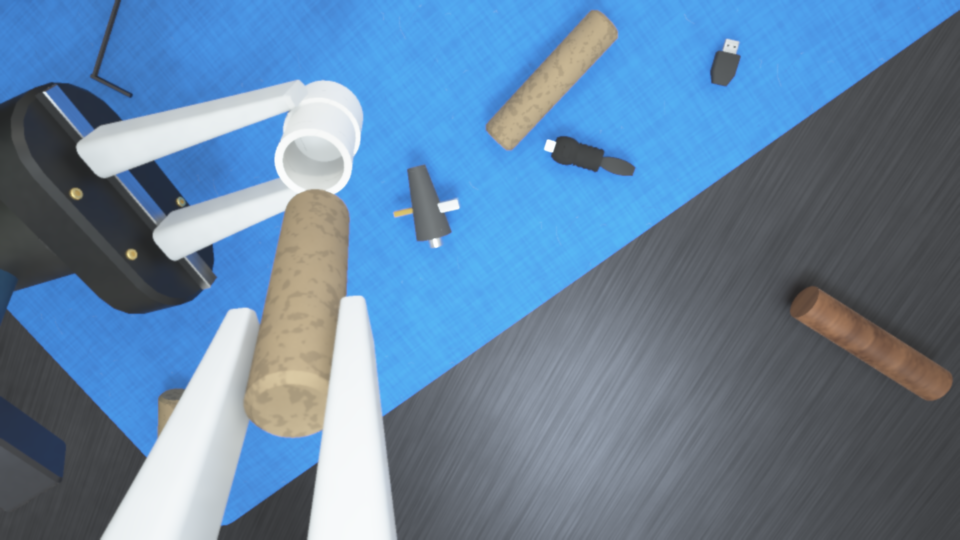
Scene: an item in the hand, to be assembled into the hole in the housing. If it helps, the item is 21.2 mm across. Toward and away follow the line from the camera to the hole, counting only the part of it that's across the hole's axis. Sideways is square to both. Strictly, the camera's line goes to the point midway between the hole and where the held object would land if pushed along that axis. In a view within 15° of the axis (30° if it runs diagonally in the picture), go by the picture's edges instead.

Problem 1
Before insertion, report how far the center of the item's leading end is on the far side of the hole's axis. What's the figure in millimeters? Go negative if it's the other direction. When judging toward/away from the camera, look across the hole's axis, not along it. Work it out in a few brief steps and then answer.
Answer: Leading end at (317, 214), hole at (313, 164)
Gap along the axis ≈ 26.5 mm
Pushed straight in, it lands at (326, 179)
Its miss has a component of 11.3 px away from the camera
Scale that way ≈ 2.43 px/mm
Offset = 11.3 / 2.43 = 4.7 mm
Answer: 4.7
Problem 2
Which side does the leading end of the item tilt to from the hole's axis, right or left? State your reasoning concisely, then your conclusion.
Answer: Leading end at (317, 214)
50 mm back along its center line: (306, 306)
If it were straight, that would be at (296, 304)
The difference has a component of 9.6 px right
At about 3.83 px/mm, that's 9.6 / 3.83 = 2.5 mm
Its tail end leans asin(2.5 / 50) = 3° that way, so its leading end points left
Answer: Left
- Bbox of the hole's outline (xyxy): [282, 135, 344, 191]
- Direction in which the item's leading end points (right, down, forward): [-0.15, -0.57, 0.81]
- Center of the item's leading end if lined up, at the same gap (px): (303, 198)
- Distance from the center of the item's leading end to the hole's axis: 7.3 mm
